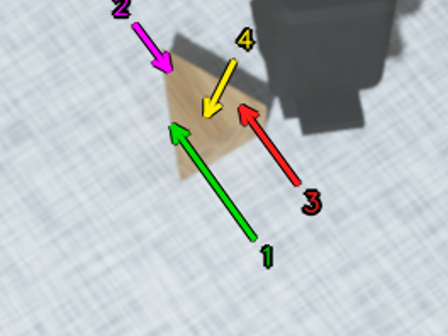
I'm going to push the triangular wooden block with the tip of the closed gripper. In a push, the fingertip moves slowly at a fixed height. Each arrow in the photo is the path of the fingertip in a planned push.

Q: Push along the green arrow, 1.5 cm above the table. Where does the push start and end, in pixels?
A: From [253, 238] to [173, 126]

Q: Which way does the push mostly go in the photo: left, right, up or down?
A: up

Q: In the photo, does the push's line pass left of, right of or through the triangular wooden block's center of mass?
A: Left of it

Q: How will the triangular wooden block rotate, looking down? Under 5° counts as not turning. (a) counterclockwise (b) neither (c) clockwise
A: c
